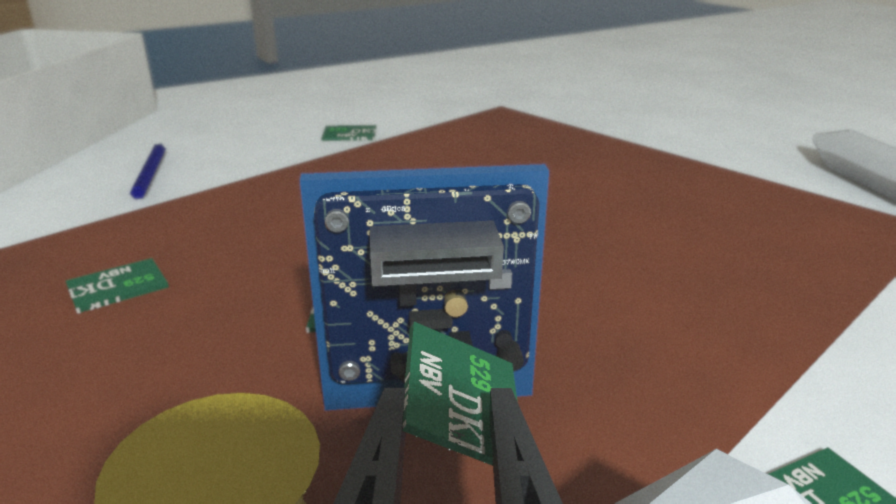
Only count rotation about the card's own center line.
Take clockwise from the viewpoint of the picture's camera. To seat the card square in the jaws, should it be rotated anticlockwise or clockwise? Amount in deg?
anticlockwise, 27°
